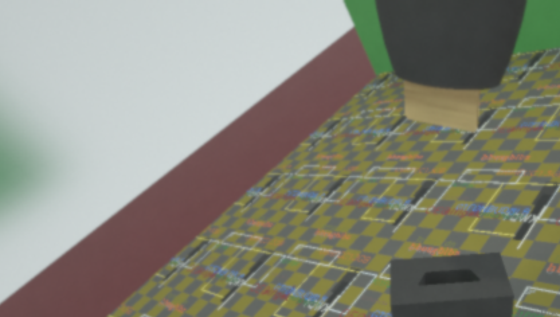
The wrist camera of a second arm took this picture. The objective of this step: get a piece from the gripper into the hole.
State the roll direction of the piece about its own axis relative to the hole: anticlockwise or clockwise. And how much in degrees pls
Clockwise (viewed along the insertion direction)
Clockwise, 32 degrees
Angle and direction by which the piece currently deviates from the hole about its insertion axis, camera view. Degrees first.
32° clockwise
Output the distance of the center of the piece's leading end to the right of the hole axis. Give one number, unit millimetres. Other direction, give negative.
0
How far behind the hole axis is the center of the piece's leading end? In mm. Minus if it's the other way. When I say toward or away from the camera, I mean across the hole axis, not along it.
-2
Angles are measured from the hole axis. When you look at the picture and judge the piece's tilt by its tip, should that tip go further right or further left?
The tip should go further right.
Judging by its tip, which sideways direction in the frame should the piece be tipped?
Right
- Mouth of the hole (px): (448, 276)
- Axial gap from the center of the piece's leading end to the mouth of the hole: 28 mm
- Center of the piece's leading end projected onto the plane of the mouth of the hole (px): (450, 283)
